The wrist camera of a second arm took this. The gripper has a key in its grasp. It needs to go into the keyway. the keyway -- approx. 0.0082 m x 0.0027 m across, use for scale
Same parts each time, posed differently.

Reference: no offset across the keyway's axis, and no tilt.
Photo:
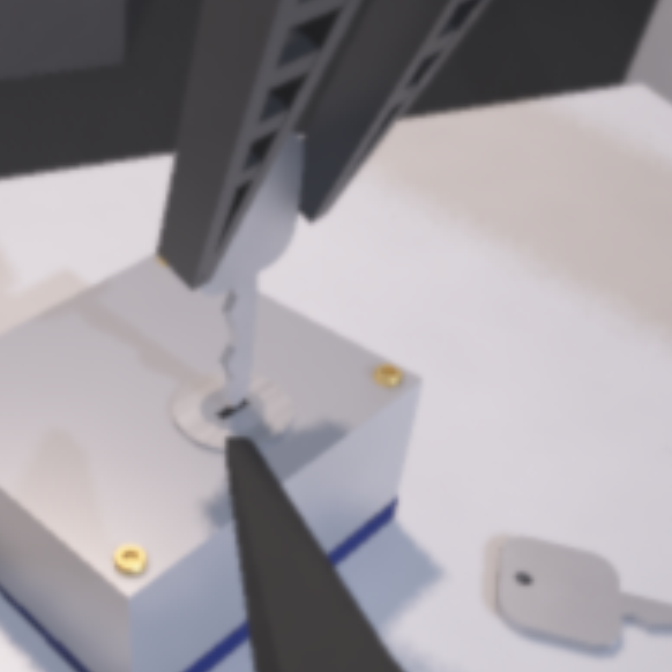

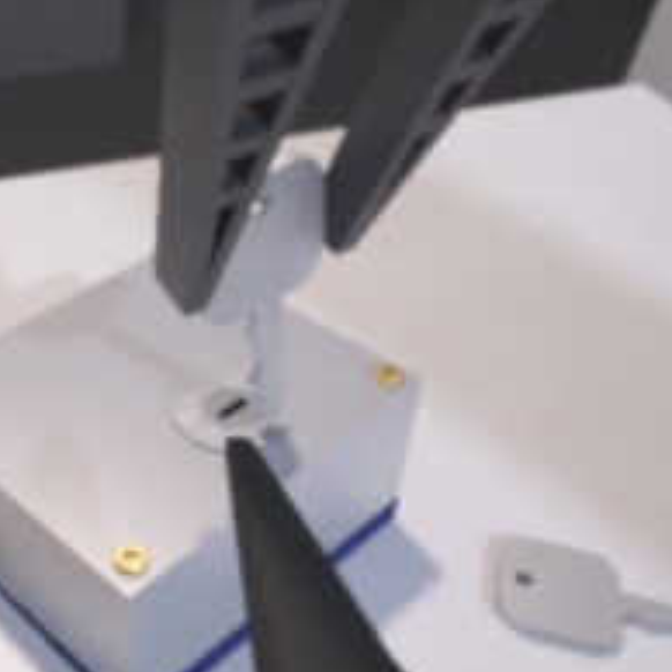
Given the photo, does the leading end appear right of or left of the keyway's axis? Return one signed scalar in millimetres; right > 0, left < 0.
7
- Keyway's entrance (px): [232, 408]
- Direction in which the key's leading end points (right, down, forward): [0.16, 0.67, 0.72]
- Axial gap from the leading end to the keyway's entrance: 2 mm

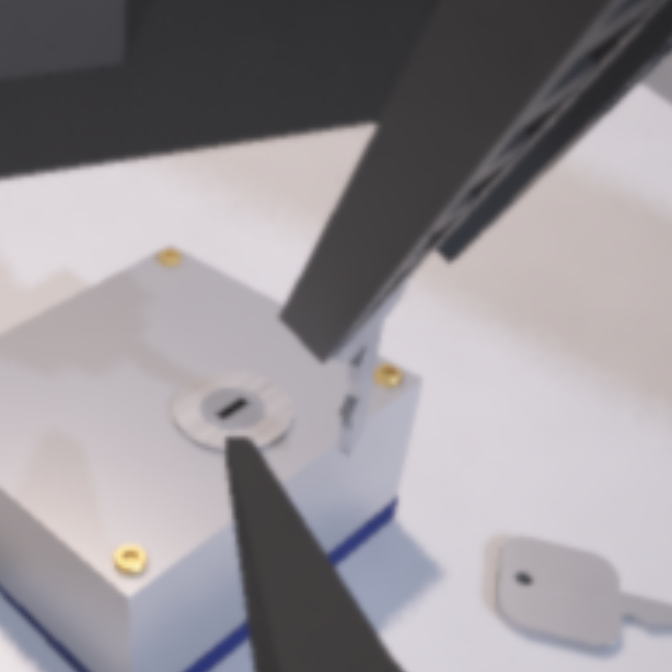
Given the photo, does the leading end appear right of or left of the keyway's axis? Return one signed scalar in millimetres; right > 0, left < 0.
23
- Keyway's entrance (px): [232, 408]
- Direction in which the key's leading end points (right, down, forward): [0.08, 0.65, 0.76]
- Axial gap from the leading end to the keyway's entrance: 9 mm

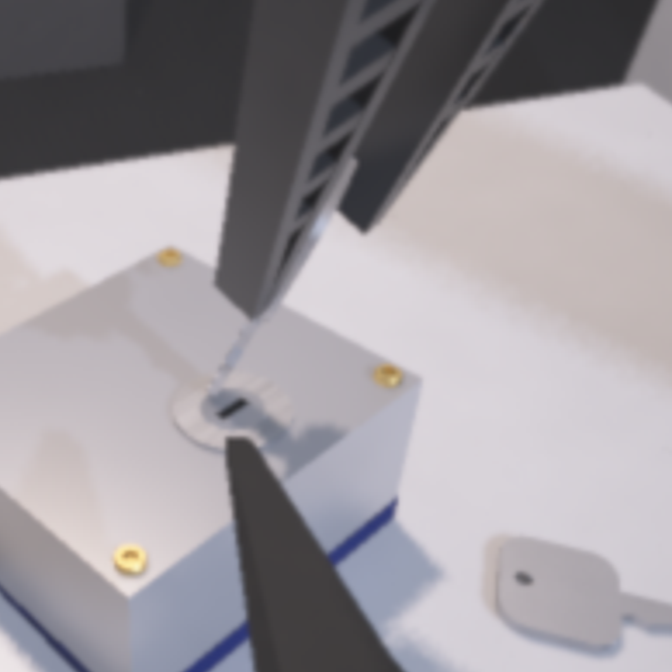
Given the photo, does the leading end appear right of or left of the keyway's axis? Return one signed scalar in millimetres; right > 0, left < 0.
-4
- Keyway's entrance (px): [232, 408]
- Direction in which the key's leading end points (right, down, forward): [-0.27, 0.56, 0.78]
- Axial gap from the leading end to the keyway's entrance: 1 mm

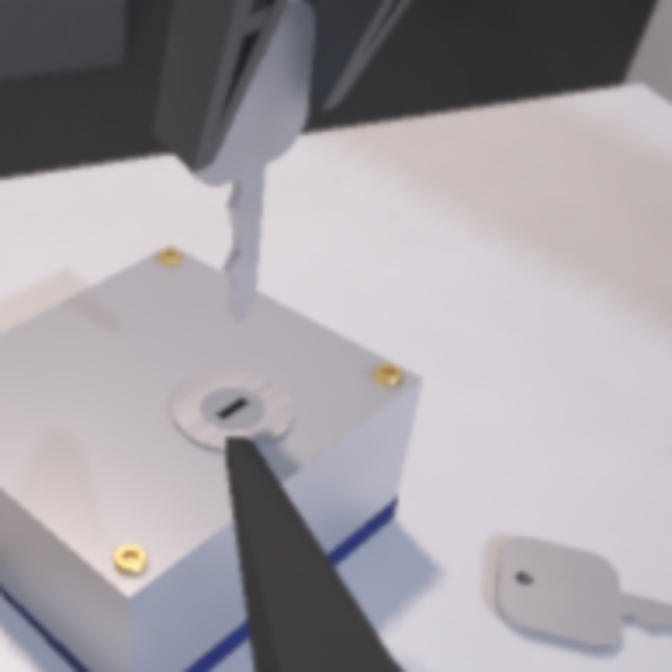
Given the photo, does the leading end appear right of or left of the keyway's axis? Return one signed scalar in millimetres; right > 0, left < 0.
0
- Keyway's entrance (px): [232, 408]
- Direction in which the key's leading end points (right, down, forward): [0.05, 0.74, 0.67]
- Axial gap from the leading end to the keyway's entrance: 24 mm
